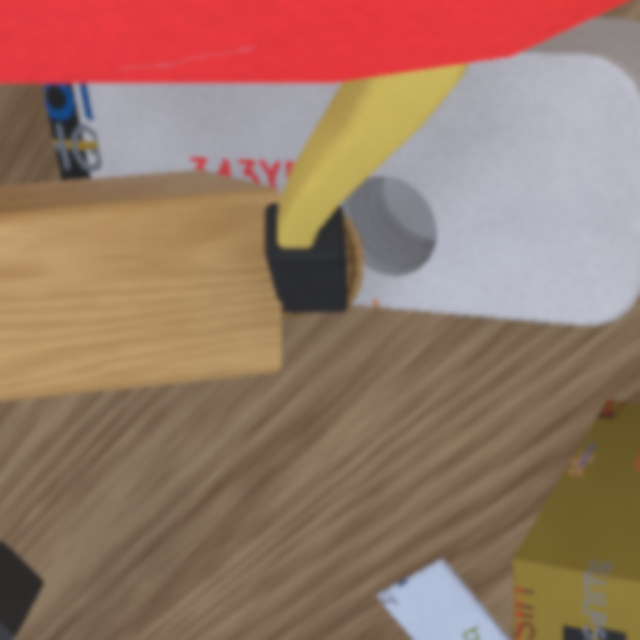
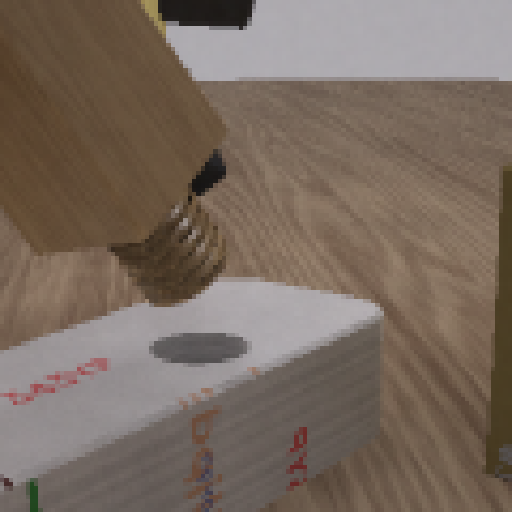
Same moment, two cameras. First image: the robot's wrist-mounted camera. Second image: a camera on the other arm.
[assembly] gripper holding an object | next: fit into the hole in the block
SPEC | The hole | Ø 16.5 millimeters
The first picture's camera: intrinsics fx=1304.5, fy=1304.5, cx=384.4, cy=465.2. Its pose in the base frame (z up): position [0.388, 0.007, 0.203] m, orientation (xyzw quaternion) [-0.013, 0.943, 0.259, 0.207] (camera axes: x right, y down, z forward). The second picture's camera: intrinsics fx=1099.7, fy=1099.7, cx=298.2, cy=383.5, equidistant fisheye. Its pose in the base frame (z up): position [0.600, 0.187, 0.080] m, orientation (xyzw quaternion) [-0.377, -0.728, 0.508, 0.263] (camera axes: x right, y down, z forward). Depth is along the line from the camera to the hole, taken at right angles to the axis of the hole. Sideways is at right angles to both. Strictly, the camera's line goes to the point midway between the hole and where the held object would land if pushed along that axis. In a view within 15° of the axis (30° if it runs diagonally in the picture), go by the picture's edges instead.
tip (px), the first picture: (337,259)
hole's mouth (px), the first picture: (388,226)
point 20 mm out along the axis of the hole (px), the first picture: (333,273)
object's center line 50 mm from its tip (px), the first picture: (13,289)
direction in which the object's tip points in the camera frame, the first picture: [0.82, -0.17, 0.55]
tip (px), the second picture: (189,274)
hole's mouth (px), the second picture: (199,347)
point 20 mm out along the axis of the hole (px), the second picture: (196,226)
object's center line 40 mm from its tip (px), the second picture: (46,71)
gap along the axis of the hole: 12.9 mm
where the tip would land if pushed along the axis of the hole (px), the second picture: (191,352)
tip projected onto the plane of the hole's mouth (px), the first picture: (371,229)

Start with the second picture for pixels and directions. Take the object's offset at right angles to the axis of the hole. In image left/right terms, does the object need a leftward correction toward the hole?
No

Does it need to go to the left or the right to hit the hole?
right

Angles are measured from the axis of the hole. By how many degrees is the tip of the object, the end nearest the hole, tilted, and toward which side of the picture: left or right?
29.2° to the right

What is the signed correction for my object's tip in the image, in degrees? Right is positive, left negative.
-29.2°

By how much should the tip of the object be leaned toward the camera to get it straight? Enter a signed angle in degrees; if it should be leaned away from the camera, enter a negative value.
17.7°

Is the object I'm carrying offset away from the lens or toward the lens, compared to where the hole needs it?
It's offset toward the lens.
